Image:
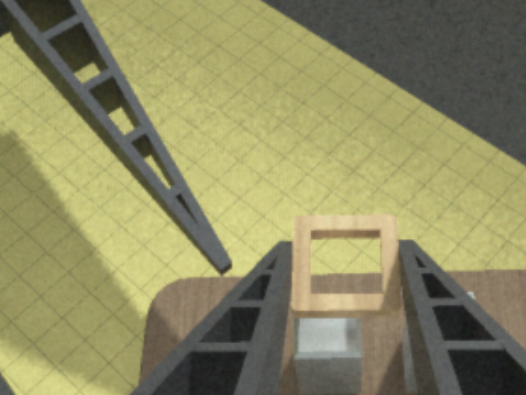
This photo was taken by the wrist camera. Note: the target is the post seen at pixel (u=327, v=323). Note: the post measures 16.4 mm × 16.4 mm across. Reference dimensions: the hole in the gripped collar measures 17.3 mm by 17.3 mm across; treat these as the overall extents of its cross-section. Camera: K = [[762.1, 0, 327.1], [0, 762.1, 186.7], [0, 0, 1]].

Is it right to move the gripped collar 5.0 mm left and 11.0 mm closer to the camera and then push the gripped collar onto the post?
Yes. It's already straight, so go ahead.
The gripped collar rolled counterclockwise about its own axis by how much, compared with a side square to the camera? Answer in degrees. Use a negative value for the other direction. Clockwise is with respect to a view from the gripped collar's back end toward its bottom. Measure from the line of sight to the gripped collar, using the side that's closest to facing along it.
0
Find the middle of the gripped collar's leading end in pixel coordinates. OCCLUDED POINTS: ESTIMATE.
(346, 269)
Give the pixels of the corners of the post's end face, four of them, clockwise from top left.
(299, 298), (355, 297), (356, 350), (298, 351)
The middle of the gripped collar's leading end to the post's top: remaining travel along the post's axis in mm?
6.9 mm
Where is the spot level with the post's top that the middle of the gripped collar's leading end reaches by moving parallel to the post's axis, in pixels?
(346, 282)
